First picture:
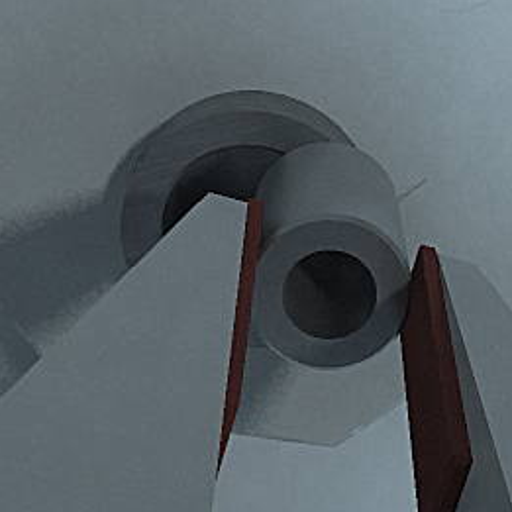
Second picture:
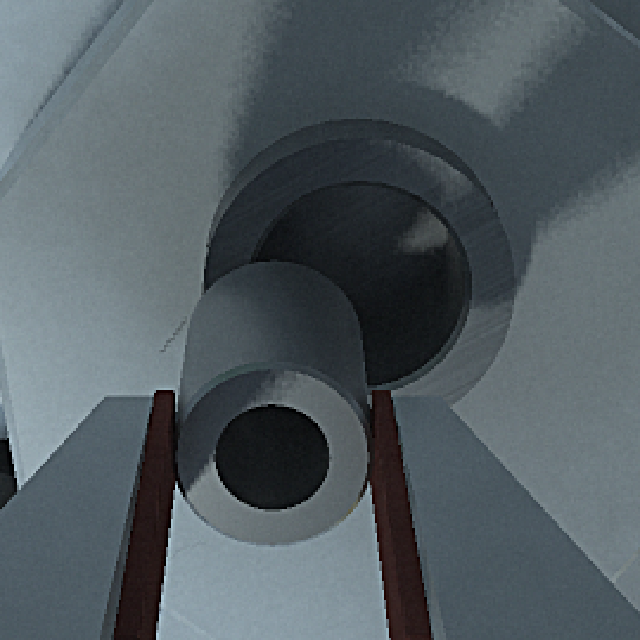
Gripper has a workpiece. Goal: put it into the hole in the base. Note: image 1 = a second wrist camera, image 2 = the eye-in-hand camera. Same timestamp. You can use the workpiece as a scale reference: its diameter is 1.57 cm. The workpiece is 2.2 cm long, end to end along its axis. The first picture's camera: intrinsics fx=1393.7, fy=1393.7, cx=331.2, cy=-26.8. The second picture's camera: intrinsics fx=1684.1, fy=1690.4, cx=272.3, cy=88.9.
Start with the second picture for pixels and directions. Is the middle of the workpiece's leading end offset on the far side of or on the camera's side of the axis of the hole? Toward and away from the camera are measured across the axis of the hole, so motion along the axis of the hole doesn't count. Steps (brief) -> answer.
The second picture: leading end at [274, 343], hole at [359, 290]
The first picture: leading end at [326, 211], hole at [247, 231]
Let g be the gap along the axis, d the offset away from the second picture's camera, and s the offset to the right in the second picture
s ≈ -7.9 mm
In the second picture it looks 3.6 mm out along the axis: 0.34 g + 0.94 d + 0.07 s = 3.6
In the first picture it looks -3.3 mm out along the axis: 0.4 g - 0.92 d - 0.05 s = -3.3
Solving: g = 0.5 mm, d = 4.2 mm
Answer: far side

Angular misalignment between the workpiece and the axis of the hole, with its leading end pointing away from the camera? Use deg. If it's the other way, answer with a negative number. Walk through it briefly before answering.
If it were straight, the workpiece would be seen about 21° from end-on
It's seen about 23° from end-on
Its rear end leans 23 - 21 = 2° away from the camera, so its leading end points towards the camera
Answer: -2

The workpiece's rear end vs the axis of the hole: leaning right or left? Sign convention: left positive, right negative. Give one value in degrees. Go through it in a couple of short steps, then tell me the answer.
Leading end at [274, 343]
20 mm back along its center line: [272, 446]
If it were straight, that would be at [274, 438]
The difference has a component of 2.5 px left
At about 12.84 px/mm, that's 2.5 / 12.84 = 0.2 mm
Its rear end leans asin(0.2 / 20) = 1° that way, so its leading end points right
Answer: 1
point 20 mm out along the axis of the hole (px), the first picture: [235, 316]
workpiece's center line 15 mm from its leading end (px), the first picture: [328, 265]
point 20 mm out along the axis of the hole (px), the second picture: [372, 377]
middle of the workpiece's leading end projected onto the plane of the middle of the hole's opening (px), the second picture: [274, 341]
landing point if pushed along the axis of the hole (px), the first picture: [326, 209]

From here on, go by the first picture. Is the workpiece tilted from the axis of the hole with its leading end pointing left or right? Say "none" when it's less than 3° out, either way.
none
